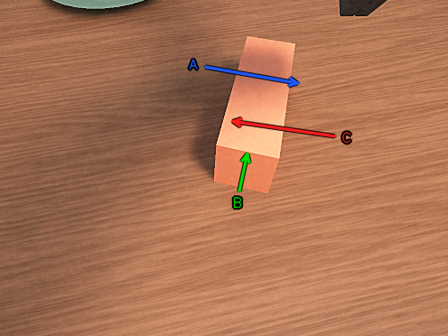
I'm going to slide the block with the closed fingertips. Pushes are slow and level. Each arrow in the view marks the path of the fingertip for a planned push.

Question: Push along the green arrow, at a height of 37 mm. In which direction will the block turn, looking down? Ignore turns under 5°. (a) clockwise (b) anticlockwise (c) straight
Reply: c

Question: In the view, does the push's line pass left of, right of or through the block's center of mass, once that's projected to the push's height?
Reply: Through it

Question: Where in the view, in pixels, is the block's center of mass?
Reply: (256, 108)

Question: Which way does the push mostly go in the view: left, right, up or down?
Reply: up
